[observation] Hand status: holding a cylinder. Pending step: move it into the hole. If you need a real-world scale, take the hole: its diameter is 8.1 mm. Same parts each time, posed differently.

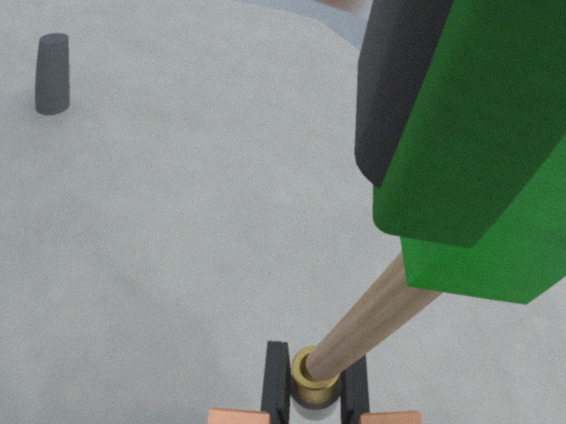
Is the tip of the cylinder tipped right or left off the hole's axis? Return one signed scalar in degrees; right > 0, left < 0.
-17

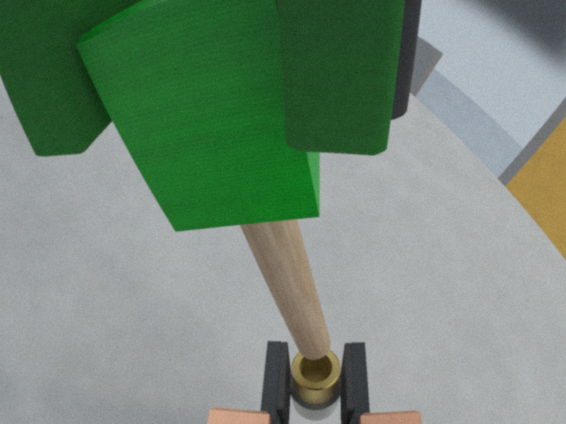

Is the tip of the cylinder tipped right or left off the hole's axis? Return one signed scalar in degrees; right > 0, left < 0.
9

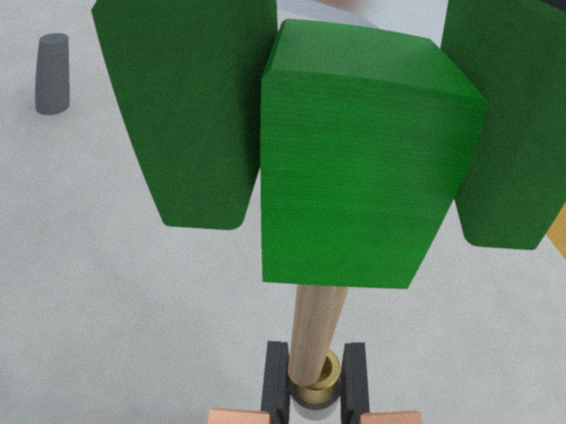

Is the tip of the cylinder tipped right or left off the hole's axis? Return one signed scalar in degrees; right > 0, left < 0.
-6

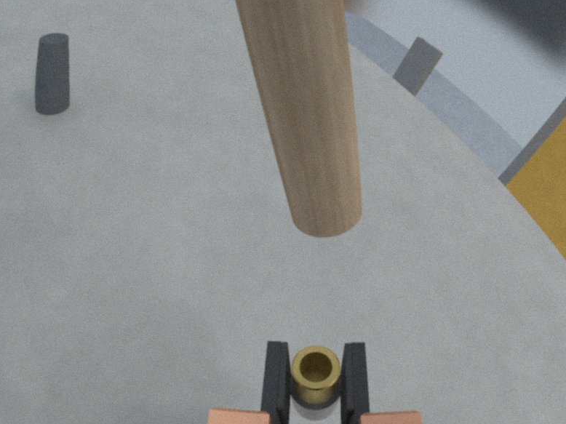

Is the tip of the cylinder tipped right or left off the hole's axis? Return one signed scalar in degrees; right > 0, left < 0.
8

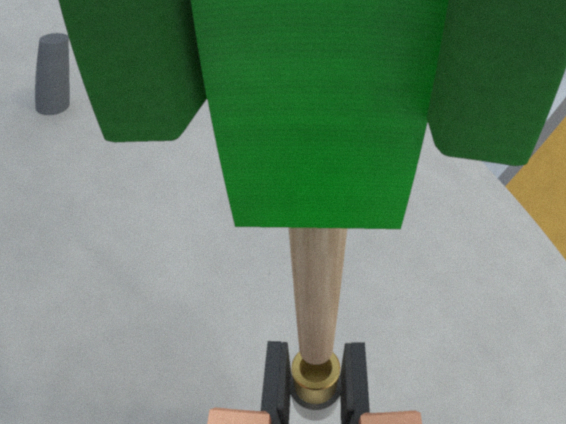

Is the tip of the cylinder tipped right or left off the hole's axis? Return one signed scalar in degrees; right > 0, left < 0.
0

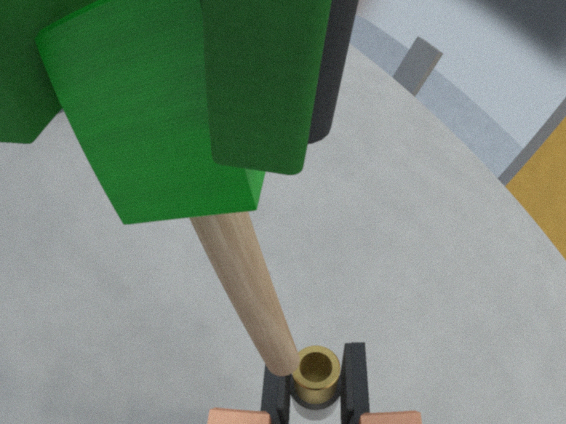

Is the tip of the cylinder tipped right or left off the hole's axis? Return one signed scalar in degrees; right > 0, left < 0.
7

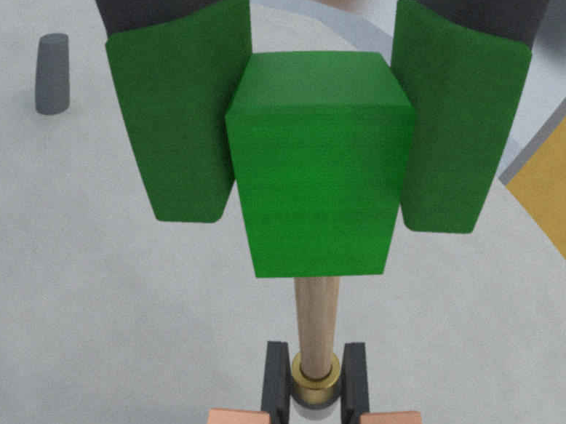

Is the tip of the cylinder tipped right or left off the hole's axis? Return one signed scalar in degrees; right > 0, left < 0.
0
